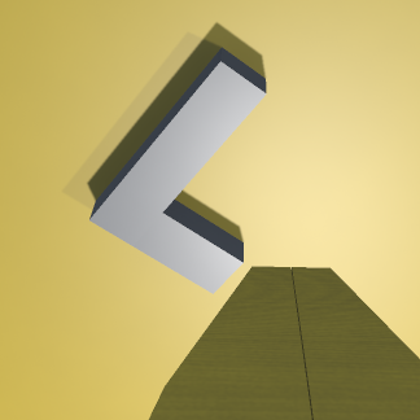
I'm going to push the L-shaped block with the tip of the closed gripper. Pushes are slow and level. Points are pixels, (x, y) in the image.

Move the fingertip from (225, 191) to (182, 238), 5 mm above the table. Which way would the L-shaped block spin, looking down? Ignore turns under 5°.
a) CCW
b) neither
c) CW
c
